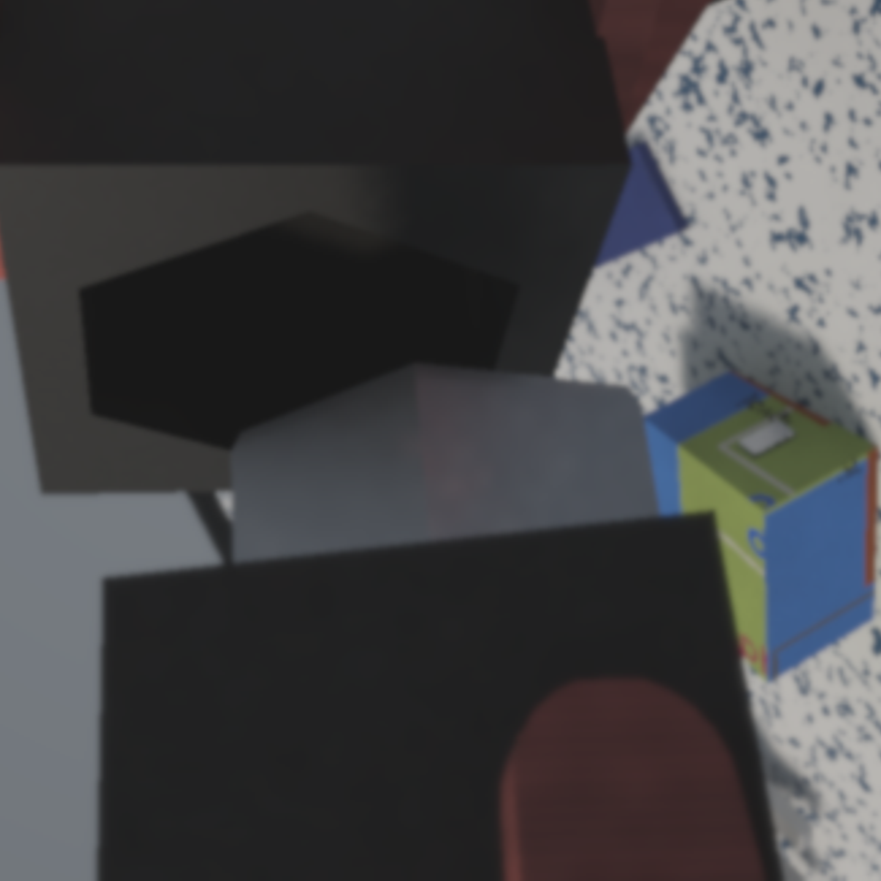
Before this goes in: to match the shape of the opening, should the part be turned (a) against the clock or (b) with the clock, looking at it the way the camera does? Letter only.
b
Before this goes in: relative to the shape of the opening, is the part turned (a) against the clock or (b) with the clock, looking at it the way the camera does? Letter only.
a
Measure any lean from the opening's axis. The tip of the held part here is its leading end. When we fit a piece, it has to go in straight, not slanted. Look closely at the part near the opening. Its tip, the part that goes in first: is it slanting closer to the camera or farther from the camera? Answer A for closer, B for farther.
A
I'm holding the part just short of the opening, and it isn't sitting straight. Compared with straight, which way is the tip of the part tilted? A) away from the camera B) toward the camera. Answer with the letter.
B
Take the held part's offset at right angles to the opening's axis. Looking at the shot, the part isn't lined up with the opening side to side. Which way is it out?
Right
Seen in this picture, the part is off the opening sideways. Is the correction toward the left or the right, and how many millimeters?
Toward the left, 9.7 mm
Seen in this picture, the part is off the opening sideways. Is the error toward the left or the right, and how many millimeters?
Toward the right, 9.7 mm
